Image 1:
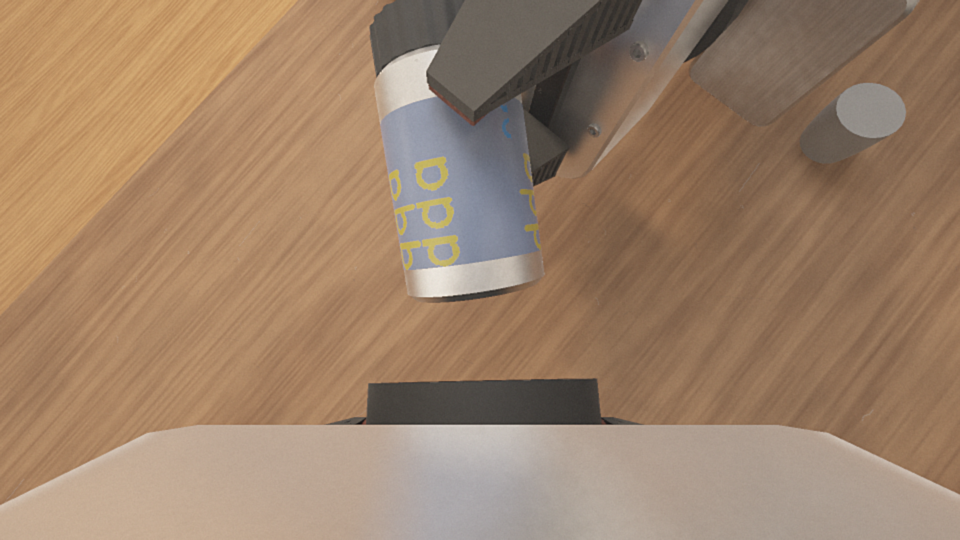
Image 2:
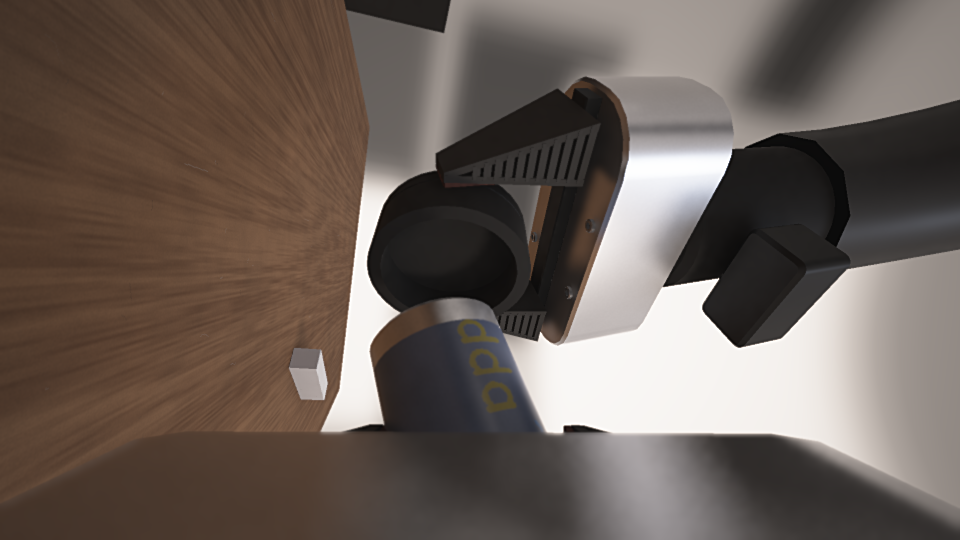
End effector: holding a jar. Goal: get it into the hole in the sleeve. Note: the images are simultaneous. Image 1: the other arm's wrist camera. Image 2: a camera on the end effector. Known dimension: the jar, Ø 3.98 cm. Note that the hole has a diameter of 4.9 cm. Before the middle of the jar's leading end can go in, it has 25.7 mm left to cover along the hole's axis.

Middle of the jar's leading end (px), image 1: [477, 289]
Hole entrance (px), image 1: [482, 380]
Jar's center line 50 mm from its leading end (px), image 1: [451, 114]
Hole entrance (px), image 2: [449, 274]
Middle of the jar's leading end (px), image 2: [433, 332]
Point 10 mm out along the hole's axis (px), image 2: [447, 294]
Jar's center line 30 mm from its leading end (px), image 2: [463, 425]
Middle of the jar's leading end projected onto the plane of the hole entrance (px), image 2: [438, 276]
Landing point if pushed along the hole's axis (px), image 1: [478, 380]
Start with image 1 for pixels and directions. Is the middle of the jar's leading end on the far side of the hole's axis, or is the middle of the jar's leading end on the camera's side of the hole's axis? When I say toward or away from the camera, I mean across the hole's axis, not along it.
Far side
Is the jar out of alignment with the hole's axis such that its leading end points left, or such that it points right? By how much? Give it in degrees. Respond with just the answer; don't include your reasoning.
Right, 7 degrees
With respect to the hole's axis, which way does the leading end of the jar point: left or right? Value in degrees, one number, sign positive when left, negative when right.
-7
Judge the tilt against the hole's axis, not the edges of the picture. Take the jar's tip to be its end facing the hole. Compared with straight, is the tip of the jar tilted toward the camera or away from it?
The tip is tilted 21° away from the camera.
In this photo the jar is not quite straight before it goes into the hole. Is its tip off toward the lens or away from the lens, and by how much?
Away from the lens, 21°
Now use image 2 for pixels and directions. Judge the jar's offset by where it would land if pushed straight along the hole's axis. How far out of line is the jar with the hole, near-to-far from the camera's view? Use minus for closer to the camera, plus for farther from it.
+1.2 mm
